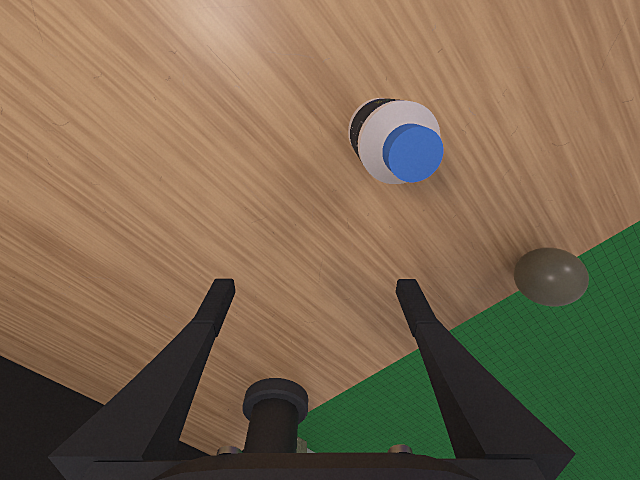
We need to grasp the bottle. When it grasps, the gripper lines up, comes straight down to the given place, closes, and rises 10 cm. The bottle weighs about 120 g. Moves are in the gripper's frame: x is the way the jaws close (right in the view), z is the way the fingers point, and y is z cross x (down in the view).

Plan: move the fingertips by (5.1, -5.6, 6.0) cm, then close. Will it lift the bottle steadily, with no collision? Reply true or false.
true

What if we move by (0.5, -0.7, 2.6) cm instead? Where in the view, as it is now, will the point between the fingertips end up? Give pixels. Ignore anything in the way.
(325, 246)

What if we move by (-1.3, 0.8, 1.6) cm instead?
(291, 279)

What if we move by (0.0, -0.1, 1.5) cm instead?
(315, 267)

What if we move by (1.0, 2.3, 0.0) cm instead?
(334, 321)
